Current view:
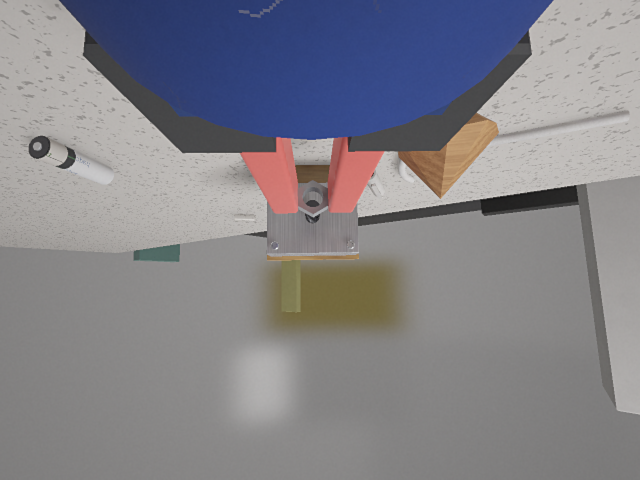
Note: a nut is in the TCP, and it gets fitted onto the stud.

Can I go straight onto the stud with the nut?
Yes. It's lined up and straight, so guide it straight on.
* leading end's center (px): [312, 201]
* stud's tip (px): [312, 207]
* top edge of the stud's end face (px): [312, 199]
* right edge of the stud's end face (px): [320, 207]
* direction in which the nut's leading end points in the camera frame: [-0.03, 0.13, 0.99]
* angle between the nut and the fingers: 1 deg
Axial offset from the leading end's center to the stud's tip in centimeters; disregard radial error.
Unclear from nearly end-on: roughly 0.9 to 2.8 cm. A side view would settle it.
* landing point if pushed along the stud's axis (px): [312, 207]
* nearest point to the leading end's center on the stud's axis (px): [312, 201]
